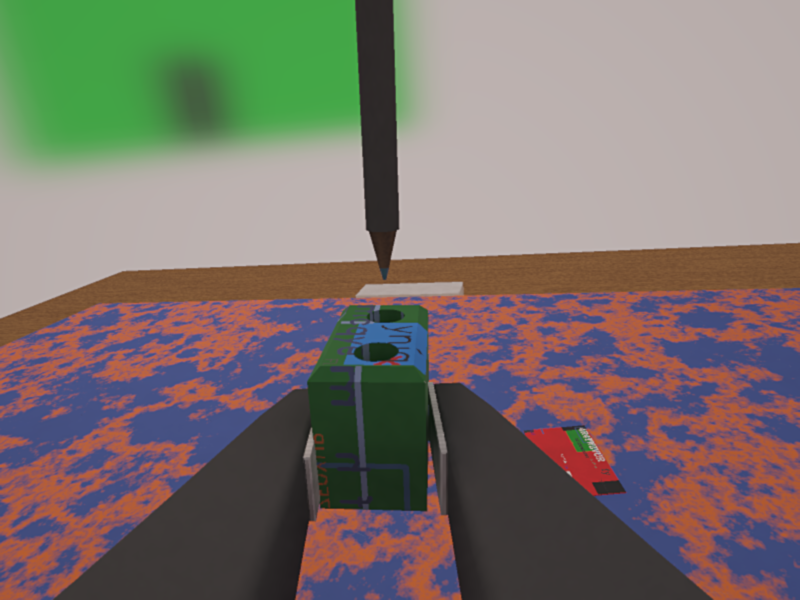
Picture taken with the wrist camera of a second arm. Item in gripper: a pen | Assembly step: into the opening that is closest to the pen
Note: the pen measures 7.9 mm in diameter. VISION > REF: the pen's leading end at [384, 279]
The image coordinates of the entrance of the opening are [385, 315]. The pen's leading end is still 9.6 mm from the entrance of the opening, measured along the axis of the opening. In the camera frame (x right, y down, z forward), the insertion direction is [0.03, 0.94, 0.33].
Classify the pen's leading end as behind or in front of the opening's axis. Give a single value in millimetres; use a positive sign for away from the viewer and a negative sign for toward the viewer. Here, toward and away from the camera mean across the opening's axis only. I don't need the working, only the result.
-0.8
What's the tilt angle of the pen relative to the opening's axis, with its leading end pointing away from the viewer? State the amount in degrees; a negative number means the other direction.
-2.6
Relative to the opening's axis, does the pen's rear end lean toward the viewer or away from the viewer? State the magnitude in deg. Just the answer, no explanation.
away, 2.6 degrees
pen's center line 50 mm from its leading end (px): [375, 50]
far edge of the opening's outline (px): [385, 309]
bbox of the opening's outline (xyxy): [366, 309, 404, 323]
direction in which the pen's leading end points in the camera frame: [0.03, 0.96, 0.29]
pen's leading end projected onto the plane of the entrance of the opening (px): [386, 317]
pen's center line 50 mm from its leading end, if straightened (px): [374, 48]
